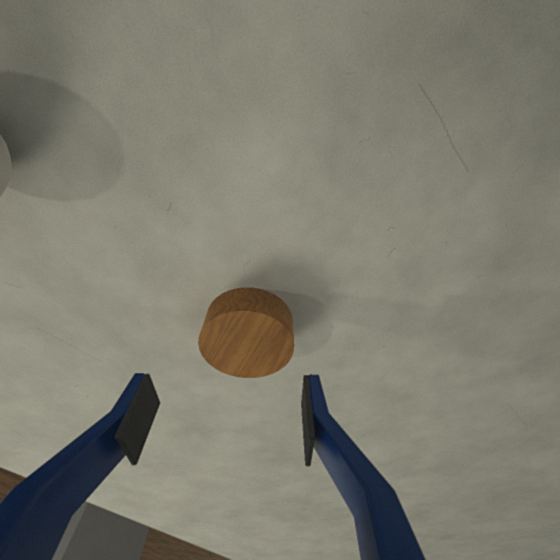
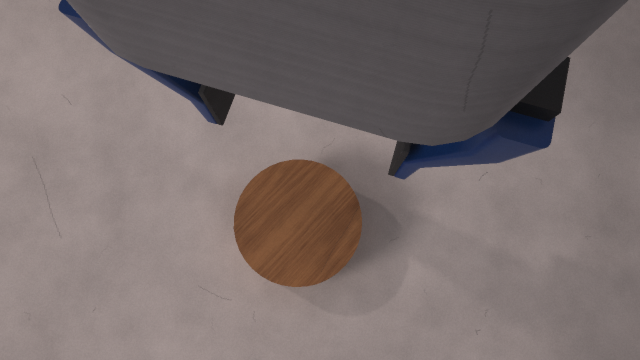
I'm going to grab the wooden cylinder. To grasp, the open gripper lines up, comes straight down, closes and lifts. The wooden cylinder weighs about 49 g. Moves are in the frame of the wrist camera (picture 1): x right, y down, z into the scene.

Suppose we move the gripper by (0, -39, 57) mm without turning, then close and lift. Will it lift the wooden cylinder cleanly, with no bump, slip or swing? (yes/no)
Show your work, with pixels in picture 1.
Open fingertips: (193, 295) and (295, 296)
Their height above the table: 9 mm
Way in: clear.
The fingers overlap it by 16 mm from their tips.
They meet a corner or a slope.
That's too steep for friction to hold.
Answer: no
